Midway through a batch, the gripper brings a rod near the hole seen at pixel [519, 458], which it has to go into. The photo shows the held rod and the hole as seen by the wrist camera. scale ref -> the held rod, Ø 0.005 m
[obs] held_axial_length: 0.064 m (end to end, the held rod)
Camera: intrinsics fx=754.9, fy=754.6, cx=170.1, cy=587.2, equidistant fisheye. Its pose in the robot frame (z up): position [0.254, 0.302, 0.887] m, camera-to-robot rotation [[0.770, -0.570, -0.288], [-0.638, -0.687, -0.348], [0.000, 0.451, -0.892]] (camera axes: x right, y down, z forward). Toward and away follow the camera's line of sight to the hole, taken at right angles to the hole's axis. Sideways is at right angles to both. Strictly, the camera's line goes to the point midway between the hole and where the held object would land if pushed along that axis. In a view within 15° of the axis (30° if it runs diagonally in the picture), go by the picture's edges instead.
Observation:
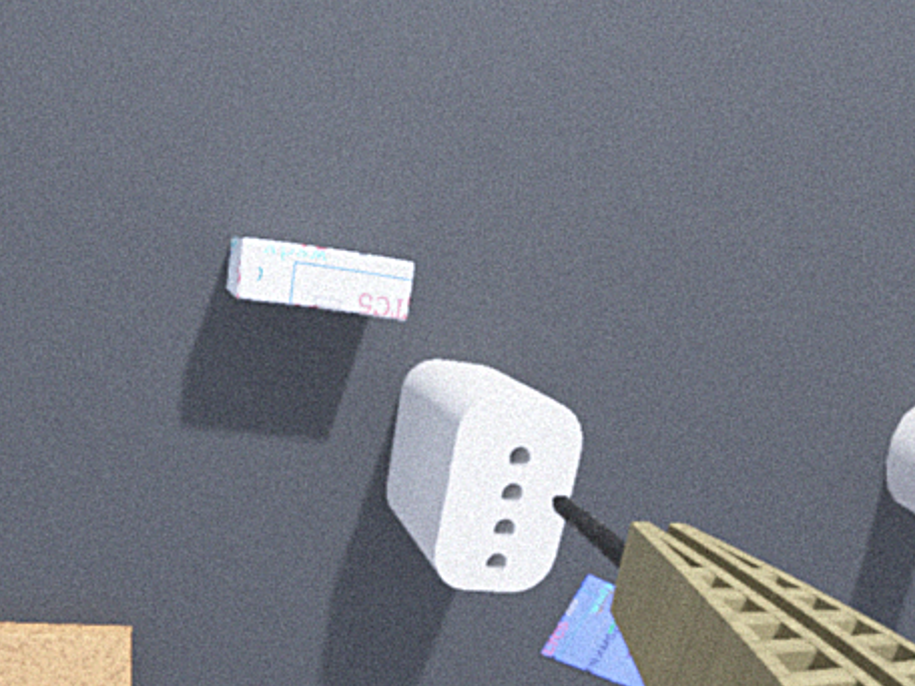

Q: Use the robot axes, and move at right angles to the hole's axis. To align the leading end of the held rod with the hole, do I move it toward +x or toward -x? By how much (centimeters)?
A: 0.4 cm +x
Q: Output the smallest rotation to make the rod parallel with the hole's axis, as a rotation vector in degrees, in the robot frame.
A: [0, 0, 0]
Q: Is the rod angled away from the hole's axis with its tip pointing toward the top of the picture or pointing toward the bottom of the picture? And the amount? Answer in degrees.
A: 0°
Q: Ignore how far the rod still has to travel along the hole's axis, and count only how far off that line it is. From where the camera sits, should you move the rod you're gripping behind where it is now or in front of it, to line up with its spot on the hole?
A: Behind
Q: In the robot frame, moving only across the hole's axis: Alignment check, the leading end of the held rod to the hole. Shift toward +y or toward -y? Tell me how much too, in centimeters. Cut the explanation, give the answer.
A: 0.4 cm -y
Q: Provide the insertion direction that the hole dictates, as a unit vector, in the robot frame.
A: [0.00, 0.00, -1.00]
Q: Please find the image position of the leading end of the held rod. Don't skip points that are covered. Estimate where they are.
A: (556, 499)
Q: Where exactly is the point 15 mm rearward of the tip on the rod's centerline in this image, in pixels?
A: (586, 524)
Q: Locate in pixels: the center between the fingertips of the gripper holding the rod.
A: (647, 567)
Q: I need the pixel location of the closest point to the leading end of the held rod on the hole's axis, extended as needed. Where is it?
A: (577, 502)
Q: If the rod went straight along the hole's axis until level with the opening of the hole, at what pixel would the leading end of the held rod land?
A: (500, 455)
